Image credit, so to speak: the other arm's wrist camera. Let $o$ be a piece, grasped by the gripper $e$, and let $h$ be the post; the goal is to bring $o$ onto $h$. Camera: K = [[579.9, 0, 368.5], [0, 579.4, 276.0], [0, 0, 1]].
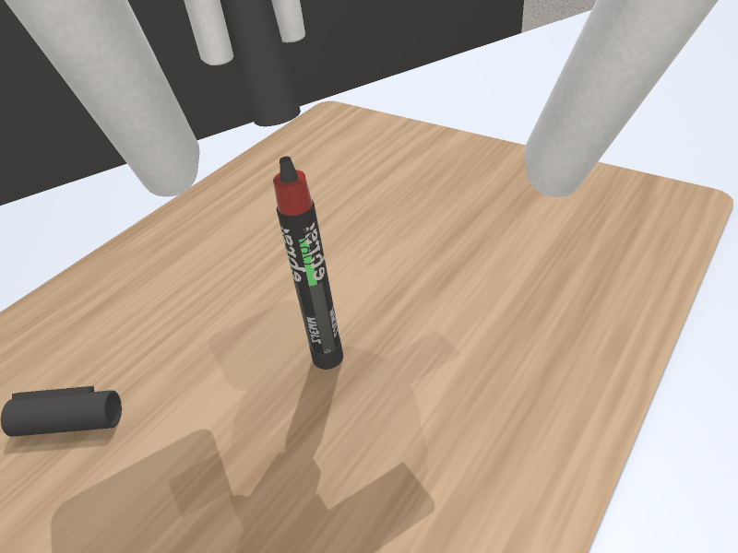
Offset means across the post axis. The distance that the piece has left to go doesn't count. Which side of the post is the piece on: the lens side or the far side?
the far side

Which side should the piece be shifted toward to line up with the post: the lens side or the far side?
the lens side

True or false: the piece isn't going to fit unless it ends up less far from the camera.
True

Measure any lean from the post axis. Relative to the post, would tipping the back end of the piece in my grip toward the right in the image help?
Yes

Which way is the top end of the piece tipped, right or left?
It's tipped left.

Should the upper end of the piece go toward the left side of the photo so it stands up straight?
No

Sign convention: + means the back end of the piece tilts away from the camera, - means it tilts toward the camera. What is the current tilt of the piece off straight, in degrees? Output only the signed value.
+8

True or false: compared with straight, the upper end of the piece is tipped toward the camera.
False
